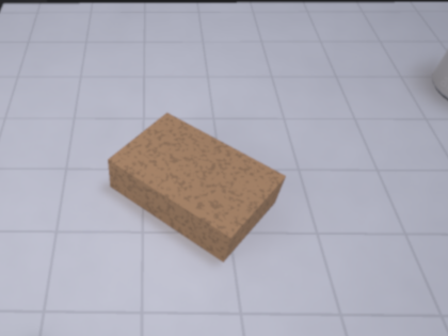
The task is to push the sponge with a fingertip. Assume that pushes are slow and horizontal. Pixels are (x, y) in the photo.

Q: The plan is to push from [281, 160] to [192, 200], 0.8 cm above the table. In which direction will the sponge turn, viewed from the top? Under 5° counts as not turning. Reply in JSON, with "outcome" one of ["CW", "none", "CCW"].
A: {"outcome": "CW"}

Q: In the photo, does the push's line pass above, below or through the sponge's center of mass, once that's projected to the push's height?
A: Below it
